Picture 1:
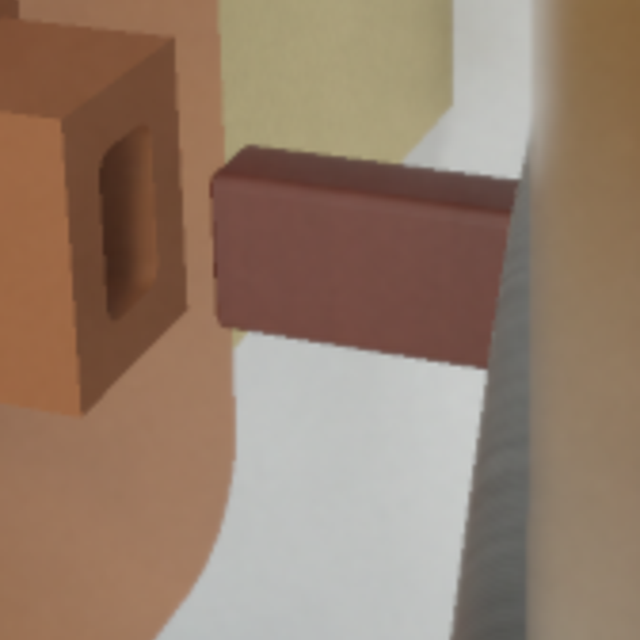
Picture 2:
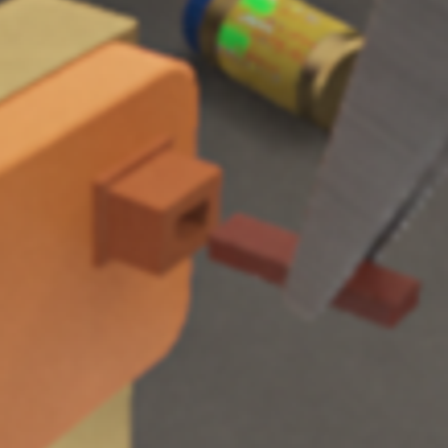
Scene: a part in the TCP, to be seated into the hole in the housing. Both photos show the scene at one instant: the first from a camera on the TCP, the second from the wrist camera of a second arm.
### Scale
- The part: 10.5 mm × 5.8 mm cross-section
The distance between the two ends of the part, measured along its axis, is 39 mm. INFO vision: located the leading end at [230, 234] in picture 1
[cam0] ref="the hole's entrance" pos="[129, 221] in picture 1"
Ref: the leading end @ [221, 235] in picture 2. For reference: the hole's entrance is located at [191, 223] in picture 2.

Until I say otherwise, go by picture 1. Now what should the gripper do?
It's lined up and straight, so slide it straight in.
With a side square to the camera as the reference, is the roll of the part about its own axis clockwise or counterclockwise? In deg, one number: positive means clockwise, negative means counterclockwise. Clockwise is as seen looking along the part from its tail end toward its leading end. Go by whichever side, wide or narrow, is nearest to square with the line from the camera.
-27.5
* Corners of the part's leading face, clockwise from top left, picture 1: [206, 174], [246, 139], [252, 291], [214, 332]
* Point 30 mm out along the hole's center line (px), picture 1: [593, 290]
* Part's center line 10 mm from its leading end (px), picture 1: [382, 257]
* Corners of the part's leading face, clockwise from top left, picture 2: [207, 233], [238, 210], [236, 237], [205, 260]
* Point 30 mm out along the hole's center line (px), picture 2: [329, 275]
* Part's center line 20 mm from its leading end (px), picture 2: [314, 270]
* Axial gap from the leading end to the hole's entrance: 7 mm
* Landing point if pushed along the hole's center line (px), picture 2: [191, 223]
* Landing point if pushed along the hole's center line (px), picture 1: [130, 220]
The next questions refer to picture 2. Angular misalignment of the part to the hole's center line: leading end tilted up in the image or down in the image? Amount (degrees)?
0.1° down
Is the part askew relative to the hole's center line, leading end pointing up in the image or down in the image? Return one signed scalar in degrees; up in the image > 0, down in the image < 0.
-0.1
